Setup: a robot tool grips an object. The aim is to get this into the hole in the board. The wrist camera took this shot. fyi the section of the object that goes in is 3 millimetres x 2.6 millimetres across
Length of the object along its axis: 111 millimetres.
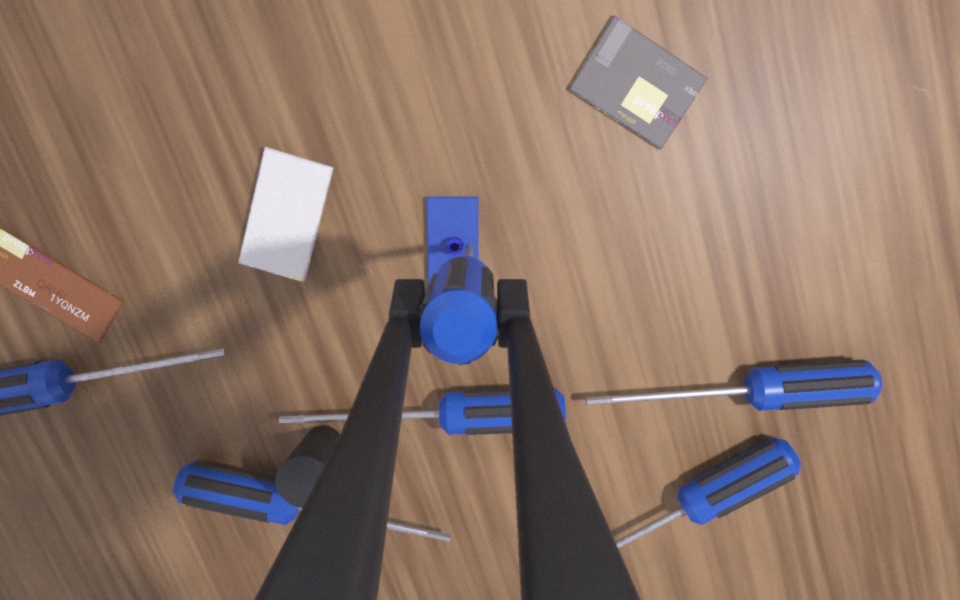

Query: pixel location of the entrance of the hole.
(454, 247)
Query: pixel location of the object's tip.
(469, 246)
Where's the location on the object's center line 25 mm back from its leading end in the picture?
(467, 258)
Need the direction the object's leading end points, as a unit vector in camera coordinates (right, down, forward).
[0.01, -0.24, 0.97]
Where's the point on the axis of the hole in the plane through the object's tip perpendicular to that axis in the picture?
(454, 247)
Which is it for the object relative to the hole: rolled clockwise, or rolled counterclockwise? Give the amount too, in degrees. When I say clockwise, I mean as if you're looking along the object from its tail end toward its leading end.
Hard to tell from this view: somewhere between 24 degrees clockwise and 5 degrees counterclockwise. I'd look again from closer, or from another side.
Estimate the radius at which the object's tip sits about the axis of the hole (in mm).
5
